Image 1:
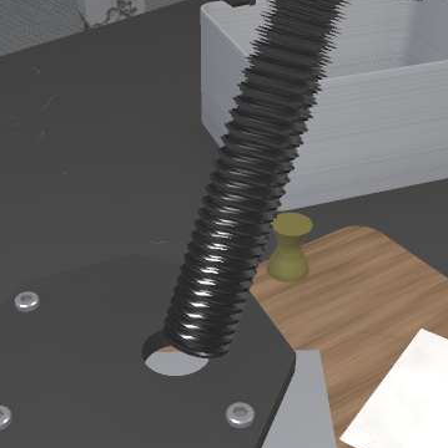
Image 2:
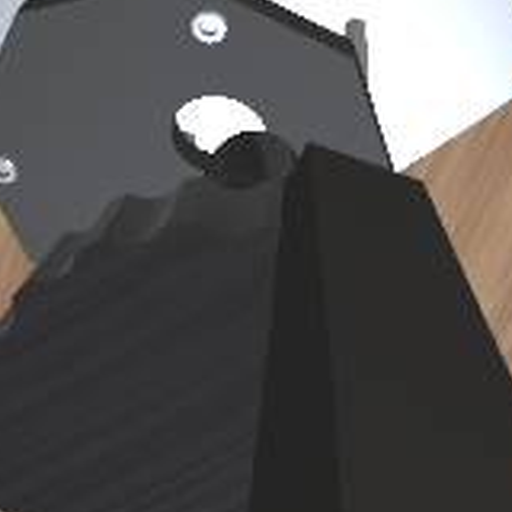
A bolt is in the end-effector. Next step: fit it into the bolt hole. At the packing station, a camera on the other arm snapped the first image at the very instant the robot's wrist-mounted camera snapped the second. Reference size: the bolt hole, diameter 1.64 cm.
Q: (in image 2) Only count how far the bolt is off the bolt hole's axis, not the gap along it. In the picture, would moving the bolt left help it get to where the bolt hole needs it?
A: Yes
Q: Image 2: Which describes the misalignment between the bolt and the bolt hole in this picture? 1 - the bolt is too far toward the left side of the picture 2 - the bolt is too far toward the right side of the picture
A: 2
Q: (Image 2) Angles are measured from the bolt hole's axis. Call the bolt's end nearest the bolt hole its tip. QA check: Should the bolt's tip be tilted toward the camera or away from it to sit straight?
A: The tip should be tilted 23.7° toward the camera.
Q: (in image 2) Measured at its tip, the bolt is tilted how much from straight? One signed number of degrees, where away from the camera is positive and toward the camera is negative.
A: +23.7°
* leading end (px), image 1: (194, 341)
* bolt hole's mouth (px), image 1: (176, 350)
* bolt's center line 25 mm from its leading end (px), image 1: (229, 238)
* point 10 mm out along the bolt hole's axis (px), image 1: (175, 318)
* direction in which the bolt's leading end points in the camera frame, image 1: [-0.29, 0.86, 0.42]
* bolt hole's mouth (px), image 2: (218, 136)
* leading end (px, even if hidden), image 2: (255, 174)
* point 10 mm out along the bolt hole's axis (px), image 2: (211, 171)
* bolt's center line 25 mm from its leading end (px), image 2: (249, 216)
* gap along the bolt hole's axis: 0.83 cm
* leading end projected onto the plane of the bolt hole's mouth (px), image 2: (259, 145)
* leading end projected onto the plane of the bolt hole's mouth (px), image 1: (195, 367)
